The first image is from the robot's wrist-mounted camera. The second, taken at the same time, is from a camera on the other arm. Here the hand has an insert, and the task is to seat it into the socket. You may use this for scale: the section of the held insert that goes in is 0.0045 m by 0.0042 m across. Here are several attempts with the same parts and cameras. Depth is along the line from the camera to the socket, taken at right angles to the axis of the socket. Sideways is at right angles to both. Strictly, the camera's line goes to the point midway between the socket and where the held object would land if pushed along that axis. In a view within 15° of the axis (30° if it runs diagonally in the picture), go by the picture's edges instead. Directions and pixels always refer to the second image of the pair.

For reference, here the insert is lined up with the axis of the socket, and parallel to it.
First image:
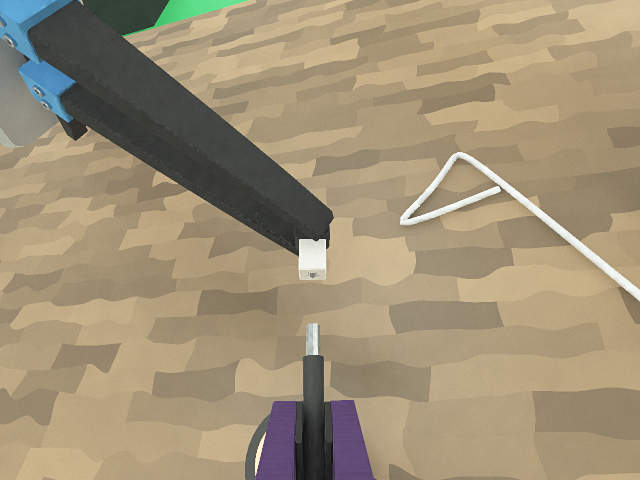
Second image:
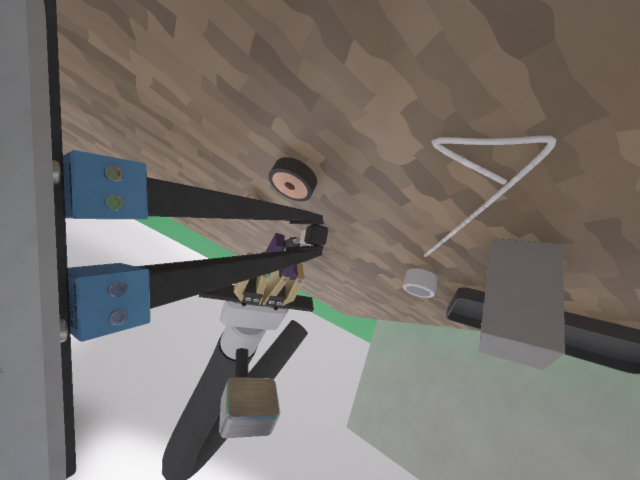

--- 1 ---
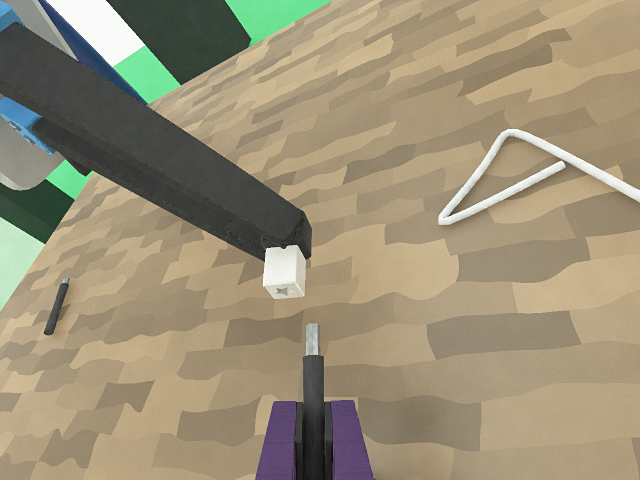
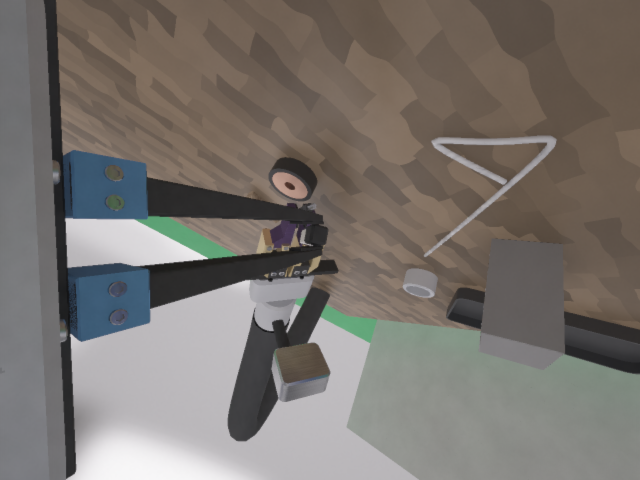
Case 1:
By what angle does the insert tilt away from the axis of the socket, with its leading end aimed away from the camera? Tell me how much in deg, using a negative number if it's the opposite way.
-2.8
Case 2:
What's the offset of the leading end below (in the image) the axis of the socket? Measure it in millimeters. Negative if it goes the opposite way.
-19.6
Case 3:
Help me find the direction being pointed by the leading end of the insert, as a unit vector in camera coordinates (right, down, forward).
[0.38, -0.03, -0.92]

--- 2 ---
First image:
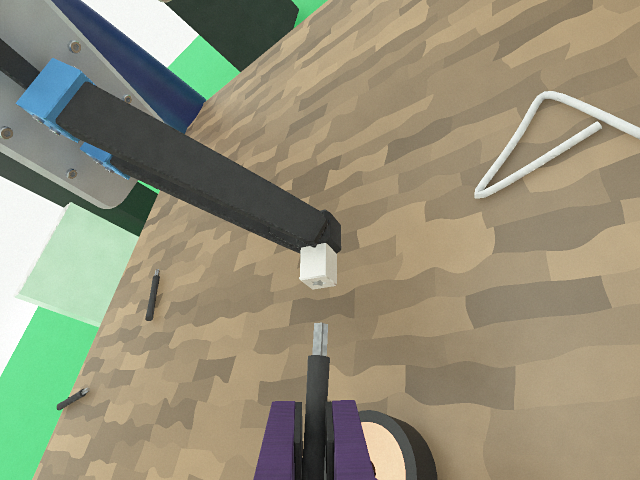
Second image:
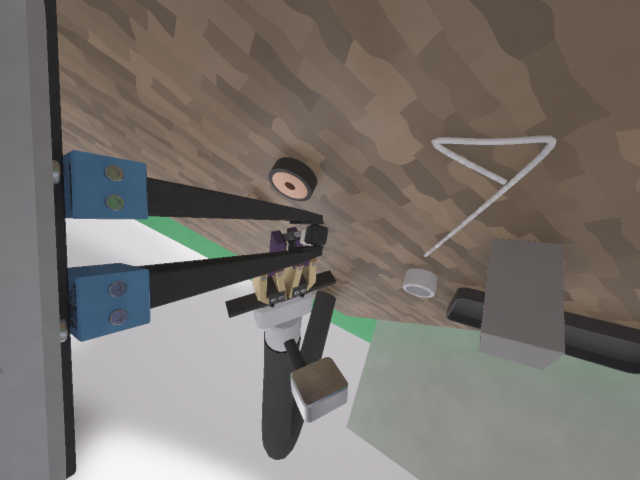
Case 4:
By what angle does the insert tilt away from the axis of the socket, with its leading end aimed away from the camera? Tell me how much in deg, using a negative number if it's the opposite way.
2.1
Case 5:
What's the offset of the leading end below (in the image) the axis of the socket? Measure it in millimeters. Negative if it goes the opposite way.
-4.7
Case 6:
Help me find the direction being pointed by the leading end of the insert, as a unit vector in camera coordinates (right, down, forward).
[0.45, -0.07, -0.89]

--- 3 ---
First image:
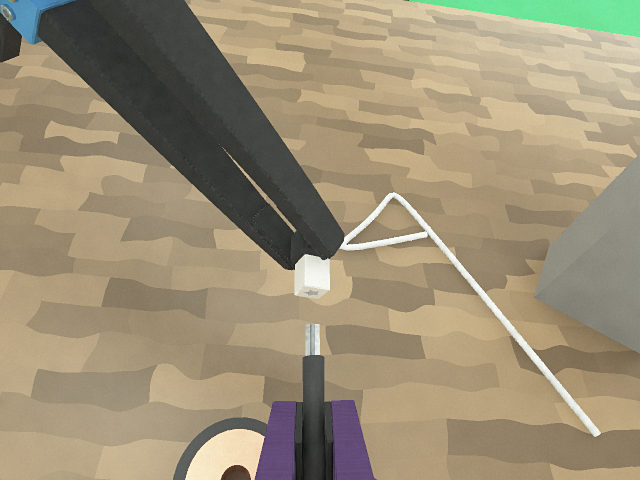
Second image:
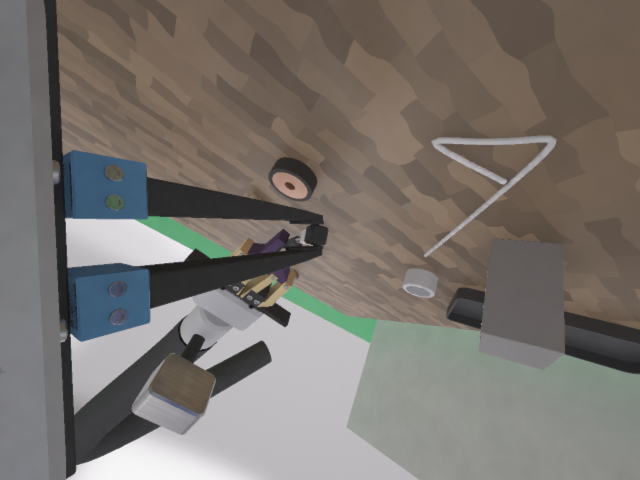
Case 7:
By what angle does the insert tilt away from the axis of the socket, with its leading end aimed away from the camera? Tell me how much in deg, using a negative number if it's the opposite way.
-0.2
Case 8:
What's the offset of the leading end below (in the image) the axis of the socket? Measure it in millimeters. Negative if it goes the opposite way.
0.1
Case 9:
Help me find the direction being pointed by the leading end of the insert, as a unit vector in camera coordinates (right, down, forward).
[0.41, -0.09, -0.91]

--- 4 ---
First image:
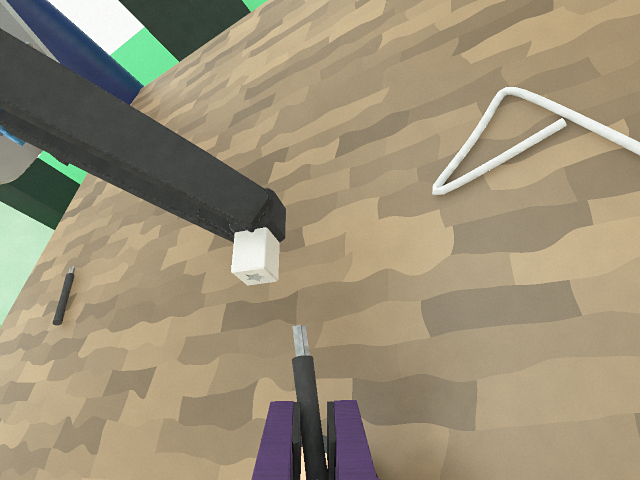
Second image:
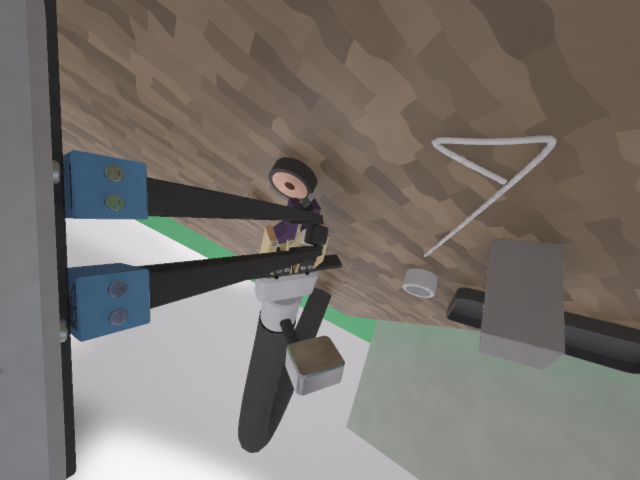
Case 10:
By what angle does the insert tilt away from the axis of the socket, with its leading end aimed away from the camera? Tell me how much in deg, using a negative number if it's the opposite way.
-6.2
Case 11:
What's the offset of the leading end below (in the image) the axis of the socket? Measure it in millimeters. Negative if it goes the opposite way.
-26.7
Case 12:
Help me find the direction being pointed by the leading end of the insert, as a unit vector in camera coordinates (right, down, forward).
[0.29, -0.12, -0.95]
